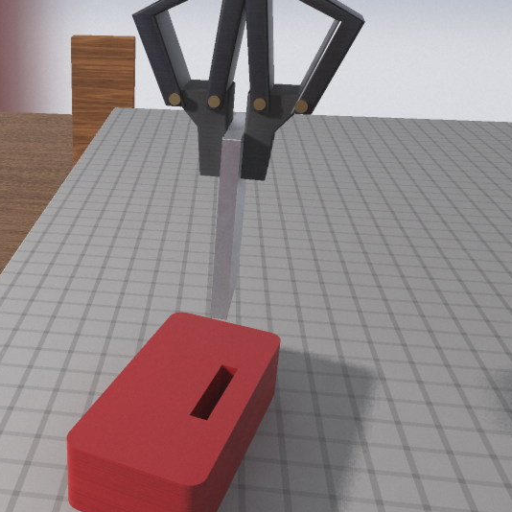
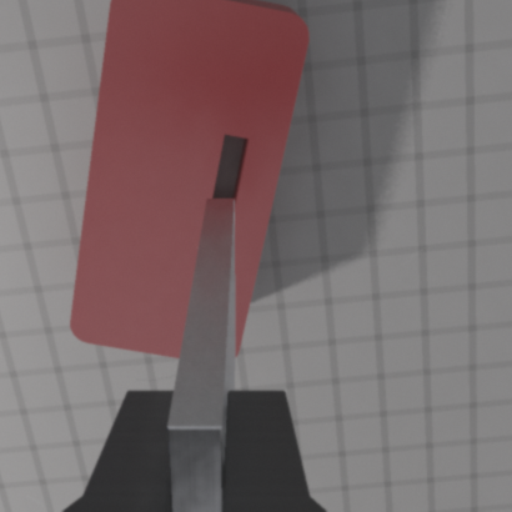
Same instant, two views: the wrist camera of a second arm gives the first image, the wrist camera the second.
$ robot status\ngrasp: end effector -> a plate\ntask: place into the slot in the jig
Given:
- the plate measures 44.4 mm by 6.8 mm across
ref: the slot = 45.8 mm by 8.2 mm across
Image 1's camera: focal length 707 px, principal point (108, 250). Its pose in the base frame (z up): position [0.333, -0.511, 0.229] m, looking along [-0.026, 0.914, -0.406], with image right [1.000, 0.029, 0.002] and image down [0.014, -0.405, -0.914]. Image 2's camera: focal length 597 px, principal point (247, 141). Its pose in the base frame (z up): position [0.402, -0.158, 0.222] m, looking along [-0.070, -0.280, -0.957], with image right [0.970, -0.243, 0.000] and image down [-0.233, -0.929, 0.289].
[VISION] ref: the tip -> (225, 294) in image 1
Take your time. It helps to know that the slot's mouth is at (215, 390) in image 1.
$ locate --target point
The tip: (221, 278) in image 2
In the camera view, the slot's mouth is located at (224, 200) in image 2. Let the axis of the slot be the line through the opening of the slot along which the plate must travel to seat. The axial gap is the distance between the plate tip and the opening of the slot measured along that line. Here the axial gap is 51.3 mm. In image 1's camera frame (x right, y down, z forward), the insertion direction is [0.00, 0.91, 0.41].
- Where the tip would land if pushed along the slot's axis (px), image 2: (228, 201)
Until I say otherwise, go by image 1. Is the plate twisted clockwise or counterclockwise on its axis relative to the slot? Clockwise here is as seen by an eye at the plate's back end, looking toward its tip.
Counterclockwise
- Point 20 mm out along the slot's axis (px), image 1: (217, 354)
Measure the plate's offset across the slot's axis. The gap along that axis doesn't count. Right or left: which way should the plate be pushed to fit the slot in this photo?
It should be pushed to the left.
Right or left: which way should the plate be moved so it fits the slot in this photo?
left
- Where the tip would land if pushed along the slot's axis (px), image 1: (217, 392)
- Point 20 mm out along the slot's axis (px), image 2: (221, 224)
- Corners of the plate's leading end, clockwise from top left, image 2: (206, 198), (234, 198), (235, 352), (210, 352)
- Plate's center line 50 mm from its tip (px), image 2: (210, 421)
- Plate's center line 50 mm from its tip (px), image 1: (233, 187)
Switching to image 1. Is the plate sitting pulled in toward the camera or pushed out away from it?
Pulled in toward the camera, 1 mm.
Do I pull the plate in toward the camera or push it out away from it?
Push it out away from the camera, 1 mm.
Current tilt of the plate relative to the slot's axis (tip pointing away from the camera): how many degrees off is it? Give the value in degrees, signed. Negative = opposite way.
0
